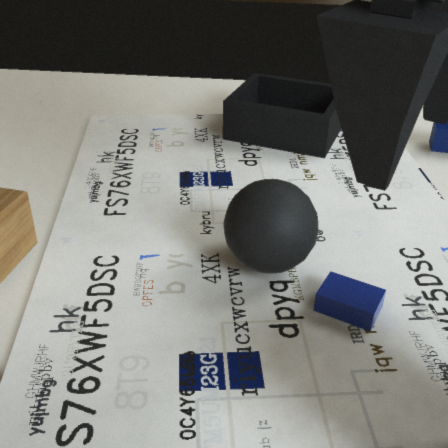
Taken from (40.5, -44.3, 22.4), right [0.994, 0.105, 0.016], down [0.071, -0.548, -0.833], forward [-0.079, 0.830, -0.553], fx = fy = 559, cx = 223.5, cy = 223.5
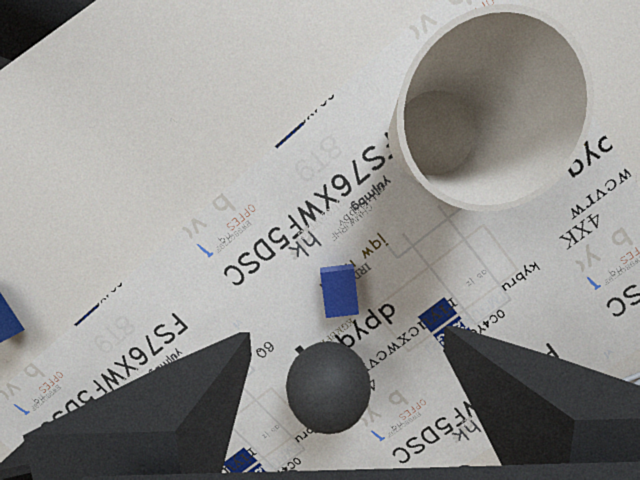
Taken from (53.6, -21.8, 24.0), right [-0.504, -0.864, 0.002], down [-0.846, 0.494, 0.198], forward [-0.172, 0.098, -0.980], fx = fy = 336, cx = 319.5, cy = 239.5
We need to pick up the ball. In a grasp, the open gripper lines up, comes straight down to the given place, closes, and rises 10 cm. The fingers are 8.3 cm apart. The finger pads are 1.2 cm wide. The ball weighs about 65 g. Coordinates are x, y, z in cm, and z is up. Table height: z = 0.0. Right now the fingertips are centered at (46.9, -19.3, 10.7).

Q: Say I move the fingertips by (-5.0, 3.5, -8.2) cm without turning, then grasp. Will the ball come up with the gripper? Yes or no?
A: Yes
